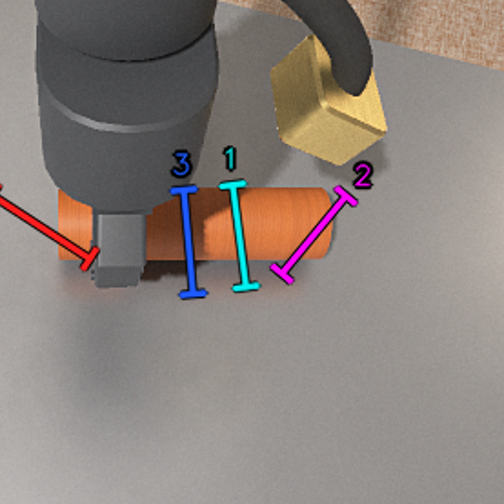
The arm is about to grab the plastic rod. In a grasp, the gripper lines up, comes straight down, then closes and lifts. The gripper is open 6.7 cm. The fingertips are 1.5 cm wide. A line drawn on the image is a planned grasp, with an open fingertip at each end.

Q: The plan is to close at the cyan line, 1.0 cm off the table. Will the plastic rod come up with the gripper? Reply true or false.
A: true
